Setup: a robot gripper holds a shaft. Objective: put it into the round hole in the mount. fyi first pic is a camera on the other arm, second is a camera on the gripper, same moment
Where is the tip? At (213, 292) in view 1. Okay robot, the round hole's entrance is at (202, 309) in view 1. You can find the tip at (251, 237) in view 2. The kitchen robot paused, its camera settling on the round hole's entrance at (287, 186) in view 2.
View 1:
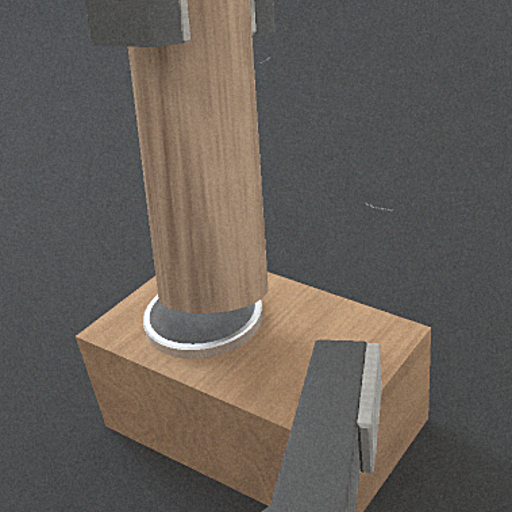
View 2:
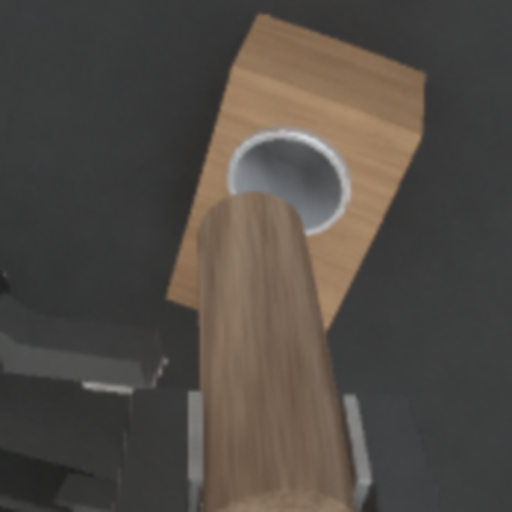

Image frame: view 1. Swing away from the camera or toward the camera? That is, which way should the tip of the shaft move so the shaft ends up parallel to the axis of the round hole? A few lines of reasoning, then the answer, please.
If it were straight, the shaft would be seen about 54° from end-on
It's seen about 69° from end-on
Its rear end leans 69 - 54 = 15° away from the camera, so its tip points toward the camera
Final answer: Away
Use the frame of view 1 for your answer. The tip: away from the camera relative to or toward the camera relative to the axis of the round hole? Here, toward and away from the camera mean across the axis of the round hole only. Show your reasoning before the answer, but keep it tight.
View 1: tip at (213, 292), round hole at (202, 309)
View 2: tip at (251, 237), round hole at (287, 186)
Let g be the gap along the axis, d the offset away from view 1's camera, and s the offset to the right in view 1
s ≈ 3.1 mm
In view 1 it looks 3.2 mm out along the axis: 0.8 g + 0.61 d - 0.01 s = 3.2
In view 2 it looks 12.6 mm out along the axis: 0.57 g - 0.56 d + 0.6 s = 12.6
Solving: g = 10.5 mm, d = -8.5 mm
Final answer: Toward
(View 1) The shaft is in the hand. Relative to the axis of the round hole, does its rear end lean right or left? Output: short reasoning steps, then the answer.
Tip at (213, 292)
50 mm back along its center line: (191, 45)
If it were straight, that would be at (170, 62)
The difference has a component of 25.1 px right
At about 5.64 px/mm, that's 25.1 / 5.64 = 4.5 mm
Its rear end leans asin(4.5 / 50) = 5° that way, so its tip points left
Final answer: Right
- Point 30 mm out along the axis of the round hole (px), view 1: (179, 195)
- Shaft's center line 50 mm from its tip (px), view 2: (269, 408)
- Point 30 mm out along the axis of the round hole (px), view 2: (260, 273)
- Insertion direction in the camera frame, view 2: [0.33, -0.68, 0.65]
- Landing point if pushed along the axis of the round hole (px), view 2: (260, 209)
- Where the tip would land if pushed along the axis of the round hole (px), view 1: (221, 329)
